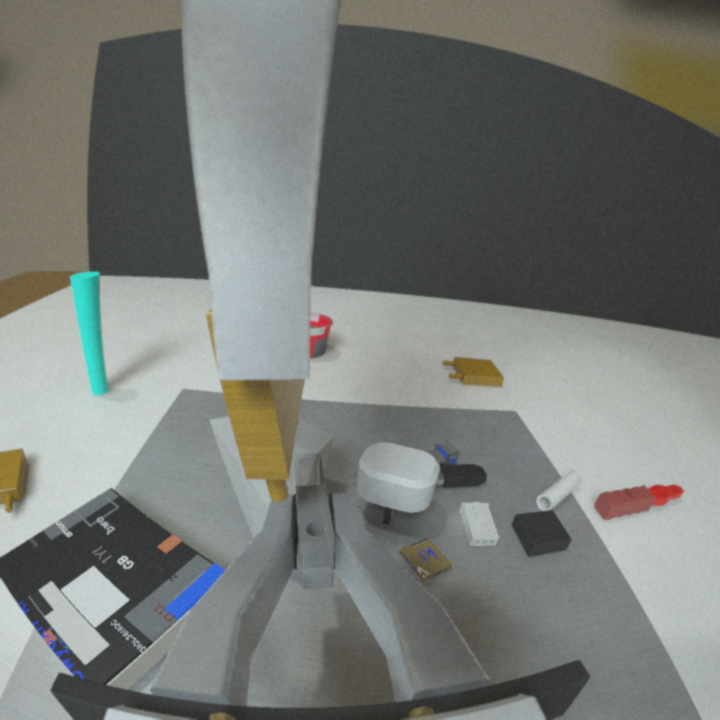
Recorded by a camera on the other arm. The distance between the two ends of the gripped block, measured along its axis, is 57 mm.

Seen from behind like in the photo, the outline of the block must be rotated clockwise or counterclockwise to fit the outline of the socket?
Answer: counterclockwise
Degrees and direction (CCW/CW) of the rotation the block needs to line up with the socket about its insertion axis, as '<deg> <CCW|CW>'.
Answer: 9 CCW
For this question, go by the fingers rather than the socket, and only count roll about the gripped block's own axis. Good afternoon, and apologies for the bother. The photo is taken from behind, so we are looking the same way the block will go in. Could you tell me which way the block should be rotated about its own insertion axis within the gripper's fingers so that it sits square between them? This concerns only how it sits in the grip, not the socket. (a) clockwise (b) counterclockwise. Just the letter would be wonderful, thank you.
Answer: b
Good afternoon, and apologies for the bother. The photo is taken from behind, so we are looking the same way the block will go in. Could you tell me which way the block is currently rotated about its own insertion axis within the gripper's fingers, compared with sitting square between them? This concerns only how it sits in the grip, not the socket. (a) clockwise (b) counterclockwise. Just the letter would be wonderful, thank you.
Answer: a
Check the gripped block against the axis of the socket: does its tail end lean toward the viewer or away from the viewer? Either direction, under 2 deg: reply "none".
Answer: Toward
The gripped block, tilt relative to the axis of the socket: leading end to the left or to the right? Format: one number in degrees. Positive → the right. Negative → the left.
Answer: 6
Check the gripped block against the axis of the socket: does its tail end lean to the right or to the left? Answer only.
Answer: Left
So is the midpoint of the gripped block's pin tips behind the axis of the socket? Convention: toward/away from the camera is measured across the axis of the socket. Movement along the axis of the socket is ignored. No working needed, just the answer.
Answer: Yes
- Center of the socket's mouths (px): (311, 492)
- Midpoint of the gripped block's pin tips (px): (286, 456)
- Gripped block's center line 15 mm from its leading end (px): (278, 418)
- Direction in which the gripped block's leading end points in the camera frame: [0.04, 0.88, 0.47]
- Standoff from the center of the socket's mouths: 1.26 cm
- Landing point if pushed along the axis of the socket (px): (287, 487)
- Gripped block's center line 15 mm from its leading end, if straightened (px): (284, 415)
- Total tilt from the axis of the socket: 8 deg
